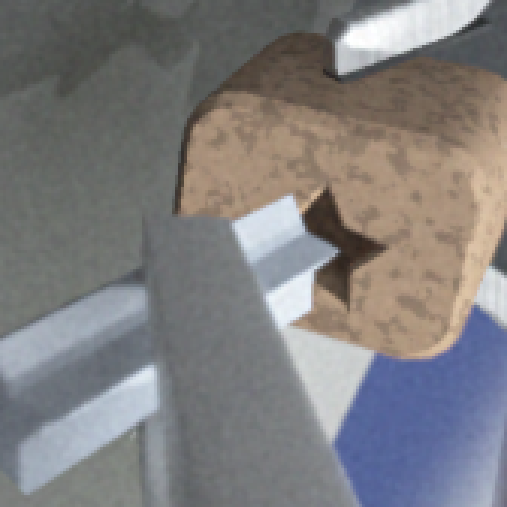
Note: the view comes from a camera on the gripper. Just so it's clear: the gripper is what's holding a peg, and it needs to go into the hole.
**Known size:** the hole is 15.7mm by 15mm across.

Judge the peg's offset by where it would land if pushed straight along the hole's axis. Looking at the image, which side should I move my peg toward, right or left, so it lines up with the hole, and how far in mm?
Left, 2.0 mm
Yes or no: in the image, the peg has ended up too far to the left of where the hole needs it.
No
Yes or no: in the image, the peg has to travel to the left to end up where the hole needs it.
Yes
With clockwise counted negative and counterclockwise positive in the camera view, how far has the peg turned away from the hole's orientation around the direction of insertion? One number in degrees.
+3.7°
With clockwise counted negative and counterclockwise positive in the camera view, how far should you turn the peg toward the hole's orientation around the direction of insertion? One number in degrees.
-3.7°
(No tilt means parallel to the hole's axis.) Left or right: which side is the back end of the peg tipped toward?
Left
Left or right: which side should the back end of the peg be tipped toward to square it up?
Right
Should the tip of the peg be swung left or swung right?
It should be swung left.
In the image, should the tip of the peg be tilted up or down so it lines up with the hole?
up
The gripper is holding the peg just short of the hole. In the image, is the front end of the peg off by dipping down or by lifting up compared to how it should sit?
down
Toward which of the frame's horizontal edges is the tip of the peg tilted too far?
Toward the bottom edge
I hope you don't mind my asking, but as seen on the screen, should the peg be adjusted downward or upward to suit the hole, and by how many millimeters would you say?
Downward, 9.3 mm
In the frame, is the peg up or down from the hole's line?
It's up from the line in the frame.
